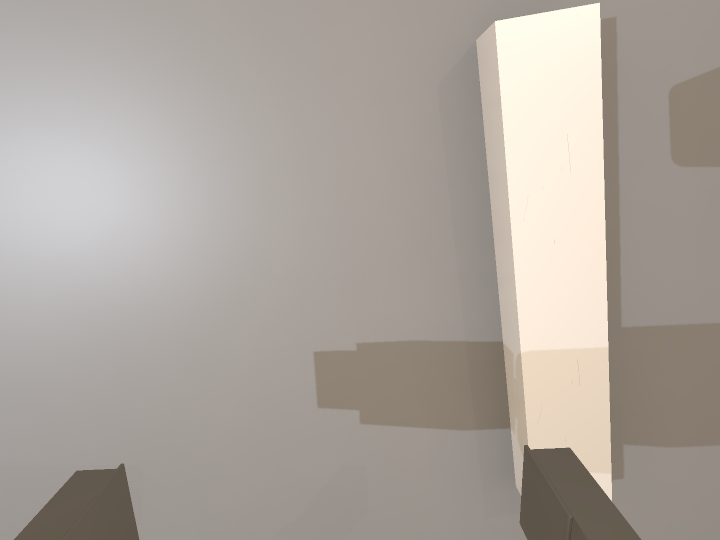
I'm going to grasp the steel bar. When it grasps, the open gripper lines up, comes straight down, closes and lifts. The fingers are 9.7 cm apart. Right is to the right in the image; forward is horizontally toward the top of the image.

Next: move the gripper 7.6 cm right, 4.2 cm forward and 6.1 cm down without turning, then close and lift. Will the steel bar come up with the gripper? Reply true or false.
true
